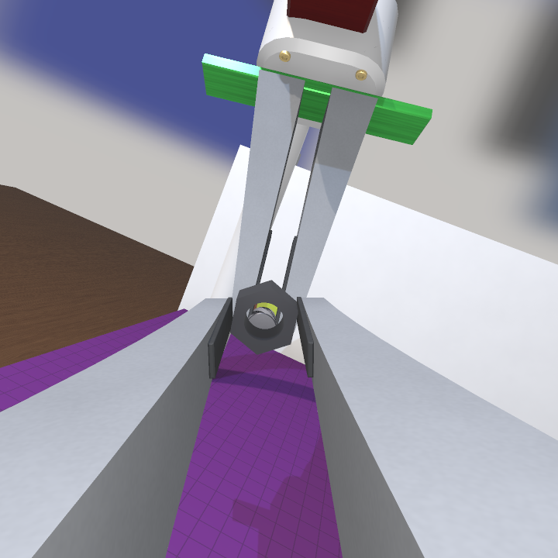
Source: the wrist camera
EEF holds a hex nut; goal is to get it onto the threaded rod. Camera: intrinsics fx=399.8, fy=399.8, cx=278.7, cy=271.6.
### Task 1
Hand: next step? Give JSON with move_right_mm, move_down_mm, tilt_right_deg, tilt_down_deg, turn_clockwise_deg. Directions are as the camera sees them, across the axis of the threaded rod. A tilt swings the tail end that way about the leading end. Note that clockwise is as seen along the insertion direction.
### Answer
{"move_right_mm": -1.7, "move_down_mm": 7.5, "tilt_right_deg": 0, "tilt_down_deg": -13, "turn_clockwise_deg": 0}
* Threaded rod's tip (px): [260, 328]
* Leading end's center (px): [264, 311]
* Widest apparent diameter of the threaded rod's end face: 31 px
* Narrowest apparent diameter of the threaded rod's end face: 31 px
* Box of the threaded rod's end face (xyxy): [245, 313, 276, 344]
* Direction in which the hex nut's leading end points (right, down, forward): [-0.01, -0.22, 0.98]

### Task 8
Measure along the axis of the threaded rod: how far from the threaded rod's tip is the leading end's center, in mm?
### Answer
Hard to tell from nearly end-on: probably 2 to 17 mm. A look from the side would settle it.
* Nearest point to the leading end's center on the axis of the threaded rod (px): [259, 334]
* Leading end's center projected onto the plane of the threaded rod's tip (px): [265, 308]
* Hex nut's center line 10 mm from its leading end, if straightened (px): [264, 314]
